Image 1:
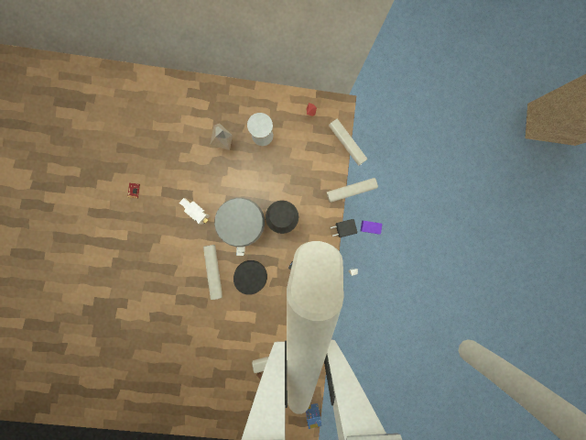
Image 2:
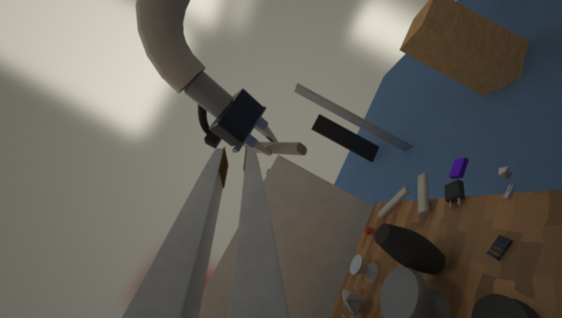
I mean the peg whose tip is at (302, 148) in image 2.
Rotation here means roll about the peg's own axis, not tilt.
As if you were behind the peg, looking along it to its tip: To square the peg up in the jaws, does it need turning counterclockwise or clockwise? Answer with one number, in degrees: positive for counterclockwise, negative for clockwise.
+12.4
